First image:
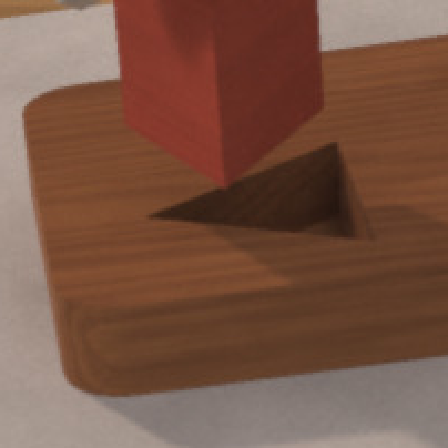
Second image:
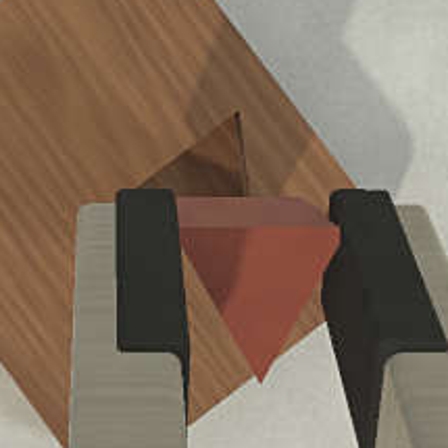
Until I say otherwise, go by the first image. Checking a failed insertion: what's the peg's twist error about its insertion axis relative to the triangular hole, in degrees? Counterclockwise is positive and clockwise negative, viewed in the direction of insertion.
-37°
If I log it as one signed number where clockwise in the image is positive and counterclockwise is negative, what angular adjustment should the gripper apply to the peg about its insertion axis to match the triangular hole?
-37°
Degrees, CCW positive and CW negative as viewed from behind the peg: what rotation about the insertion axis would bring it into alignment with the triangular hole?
37°
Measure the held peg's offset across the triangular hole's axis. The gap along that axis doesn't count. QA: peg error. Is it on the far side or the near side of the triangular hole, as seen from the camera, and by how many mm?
Near side, 0.7 mm
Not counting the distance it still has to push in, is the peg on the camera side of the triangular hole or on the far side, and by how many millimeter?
On the camera side, 0.7 mm.
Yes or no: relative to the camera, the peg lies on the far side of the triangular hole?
No
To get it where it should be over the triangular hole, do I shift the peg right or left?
right
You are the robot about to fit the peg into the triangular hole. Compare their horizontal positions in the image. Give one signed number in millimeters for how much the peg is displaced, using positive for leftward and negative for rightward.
+6.7 mm
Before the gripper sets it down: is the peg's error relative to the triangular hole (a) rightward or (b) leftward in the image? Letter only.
b
